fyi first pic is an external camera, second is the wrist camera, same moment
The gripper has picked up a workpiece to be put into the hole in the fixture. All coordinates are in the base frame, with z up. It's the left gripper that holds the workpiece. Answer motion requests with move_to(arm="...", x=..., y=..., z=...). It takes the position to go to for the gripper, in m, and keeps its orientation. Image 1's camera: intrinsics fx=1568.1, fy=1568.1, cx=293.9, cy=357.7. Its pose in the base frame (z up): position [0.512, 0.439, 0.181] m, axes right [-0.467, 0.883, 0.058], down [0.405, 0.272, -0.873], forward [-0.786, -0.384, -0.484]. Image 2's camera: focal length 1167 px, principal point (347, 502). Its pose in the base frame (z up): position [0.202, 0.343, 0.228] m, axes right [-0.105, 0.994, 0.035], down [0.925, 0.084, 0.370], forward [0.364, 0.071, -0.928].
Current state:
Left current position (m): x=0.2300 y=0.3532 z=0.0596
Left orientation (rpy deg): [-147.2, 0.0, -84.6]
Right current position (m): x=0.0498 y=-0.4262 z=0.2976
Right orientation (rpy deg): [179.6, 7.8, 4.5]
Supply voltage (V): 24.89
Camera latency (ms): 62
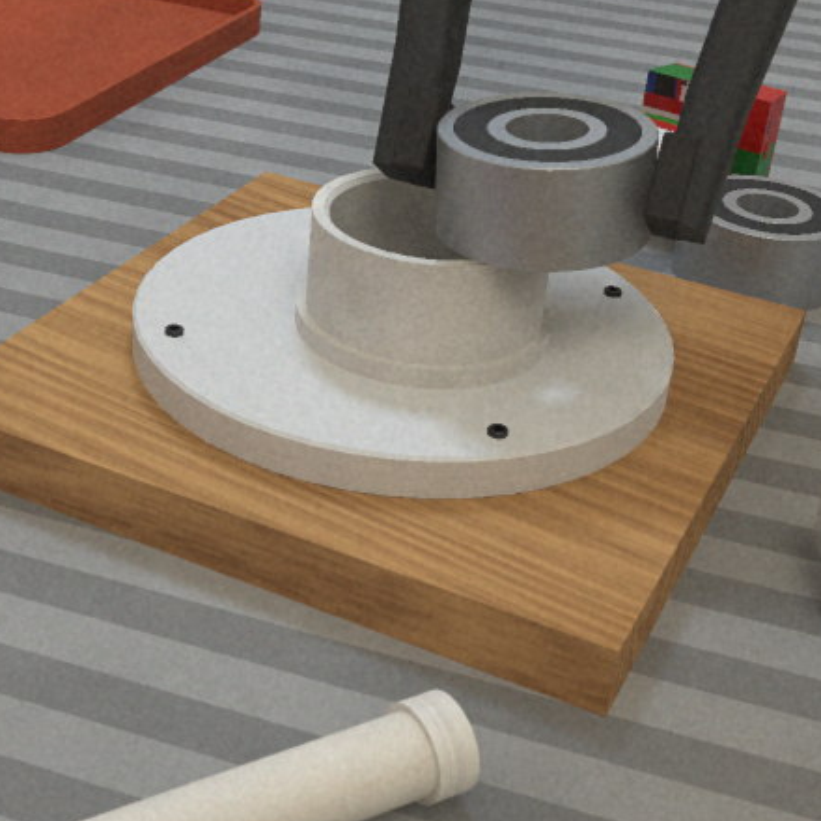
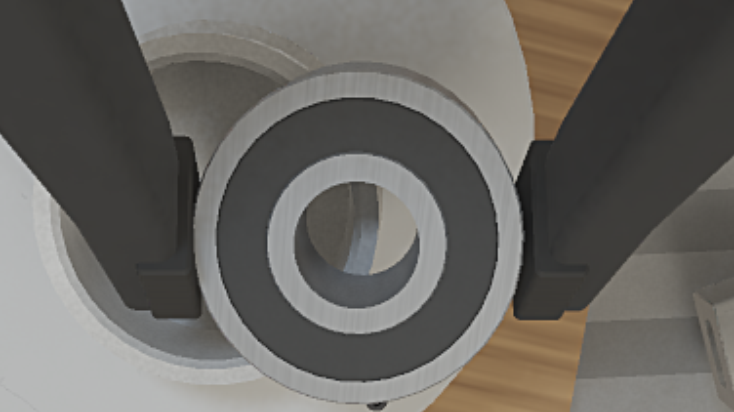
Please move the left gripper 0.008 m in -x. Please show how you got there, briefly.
Now at x=0.2300 y=0.3532 z=0.0596
Move by x=-0.0080 y=0.0000 z=0.0000
x: 0.2300 - 0.0080 = 0.2220
y: 0.3532 + 0.0000 = 0.3532
z: 0.0596 + 0.0000 = 0.0596
Answer: move_to(arm="left", x=0.2220, y=0.3532, z=0.0596)
